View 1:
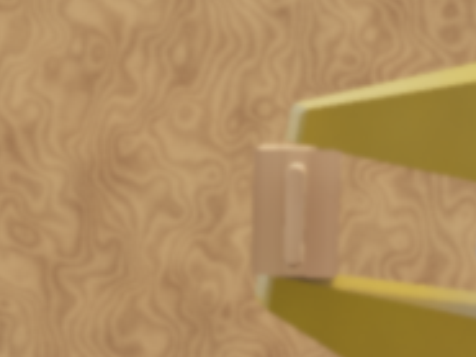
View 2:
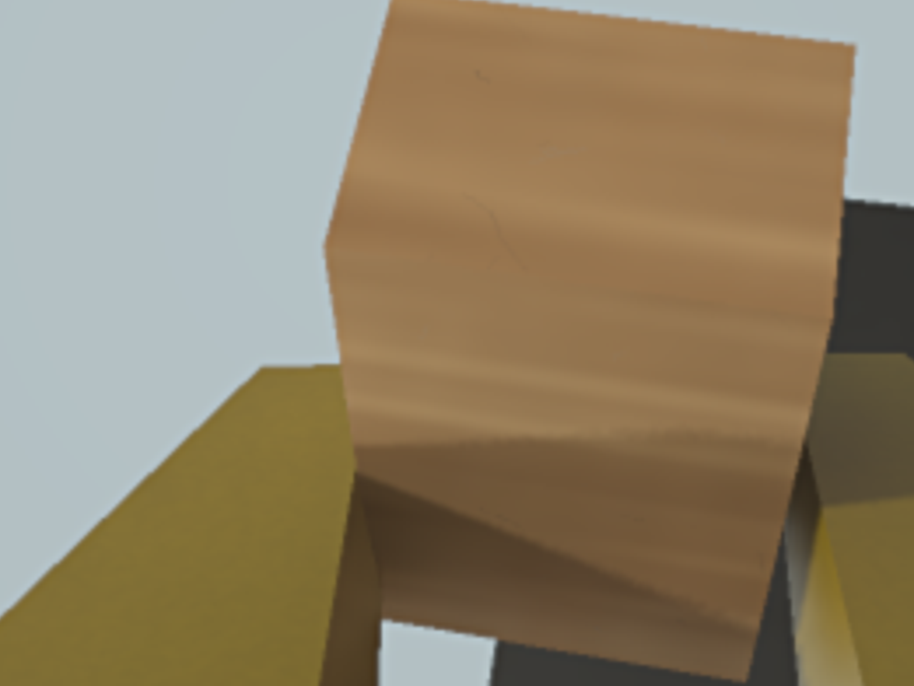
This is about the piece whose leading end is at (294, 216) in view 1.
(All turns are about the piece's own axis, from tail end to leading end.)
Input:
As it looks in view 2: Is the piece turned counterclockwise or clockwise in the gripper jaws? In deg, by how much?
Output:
10° clockwise
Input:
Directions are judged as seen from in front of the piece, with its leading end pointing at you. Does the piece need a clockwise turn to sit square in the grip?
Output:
Yes
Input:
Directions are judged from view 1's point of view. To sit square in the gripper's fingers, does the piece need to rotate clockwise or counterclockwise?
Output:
Clockwise
